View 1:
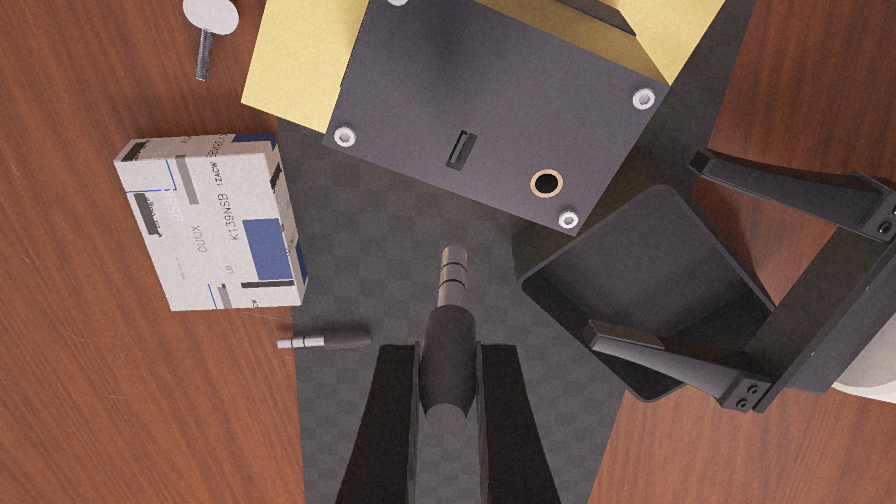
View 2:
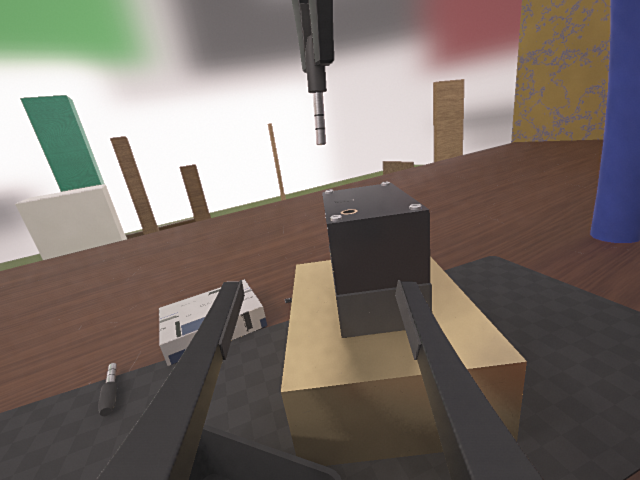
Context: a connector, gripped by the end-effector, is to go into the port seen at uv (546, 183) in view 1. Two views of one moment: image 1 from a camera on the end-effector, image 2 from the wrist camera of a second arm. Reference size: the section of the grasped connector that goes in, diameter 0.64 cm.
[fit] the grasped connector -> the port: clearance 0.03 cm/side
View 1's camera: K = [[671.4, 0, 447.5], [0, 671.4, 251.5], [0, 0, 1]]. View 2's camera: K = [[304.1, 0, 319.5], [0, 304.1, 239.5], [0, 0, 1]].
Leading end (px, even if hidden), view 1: (454, 254)
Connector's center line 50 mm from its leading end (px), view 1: (447, 388)
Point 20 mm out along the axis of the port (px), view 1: (555, 219)
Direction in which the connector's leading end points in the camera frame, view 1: [0.04, -0.51, 0.86]
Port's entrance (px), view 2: (349, 211)
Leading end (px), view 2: (321, 145)
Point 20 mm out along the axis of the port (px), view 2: (345, 176)
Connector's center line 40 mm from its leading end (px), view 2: (316, 72)
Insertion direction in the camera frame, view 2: [0.14, 0.93, 0.34]
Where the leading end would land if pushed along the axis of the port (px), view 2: (328, 203)
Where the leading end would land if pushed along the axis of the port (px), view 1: (453, 182)
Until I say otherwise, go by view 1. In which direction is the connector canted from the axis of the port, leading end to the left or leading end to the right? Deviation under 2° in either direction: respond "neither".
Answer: neither
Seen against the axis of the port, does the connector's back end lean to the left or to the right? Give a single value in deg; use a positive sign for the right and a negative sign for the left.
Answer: -1
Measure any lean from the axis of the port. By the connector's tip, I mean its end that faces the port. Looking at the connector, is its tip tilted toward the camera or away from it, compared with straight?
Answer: away
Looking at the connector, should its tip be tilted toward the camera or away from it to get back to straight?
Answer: toward
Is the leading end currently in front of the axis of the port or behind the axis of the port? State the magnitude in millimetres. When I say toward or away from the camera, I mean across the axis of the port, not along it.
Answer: In front, 5 mm
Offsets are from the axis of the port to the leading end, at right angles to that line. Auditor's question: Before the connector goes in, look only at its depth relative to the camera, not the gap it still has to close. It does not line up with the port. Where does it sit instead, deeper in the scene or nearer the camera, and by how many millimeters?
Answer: Nearer the camera, 5 mm
